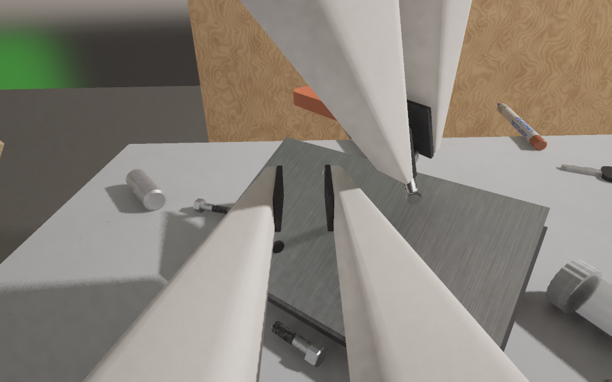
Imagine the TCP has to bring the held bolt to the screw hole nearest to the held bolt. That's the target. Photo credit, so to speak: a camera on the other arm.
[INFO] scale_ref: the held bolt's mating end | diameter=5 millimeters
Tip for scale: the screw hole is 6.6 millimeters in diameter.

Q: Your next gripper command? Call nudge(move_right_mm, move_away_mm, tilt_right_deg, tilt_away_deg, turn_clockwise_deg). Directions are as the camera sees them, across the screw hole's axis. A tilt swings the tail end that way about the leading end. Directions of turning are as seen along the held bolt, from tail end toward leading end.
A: nudge(0.5, 0.3, 0, 0, 0)
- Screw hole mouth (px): [413, 197]
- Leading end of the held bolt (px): [411, 189]
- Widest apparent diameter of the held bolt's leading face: 12 px
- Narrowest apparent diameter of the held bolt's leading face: 9 px
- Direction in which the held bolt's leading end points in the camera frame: [0.30, 0.58, 0.76]
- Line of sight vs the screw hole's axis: 35.0°
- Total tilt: 0.1°
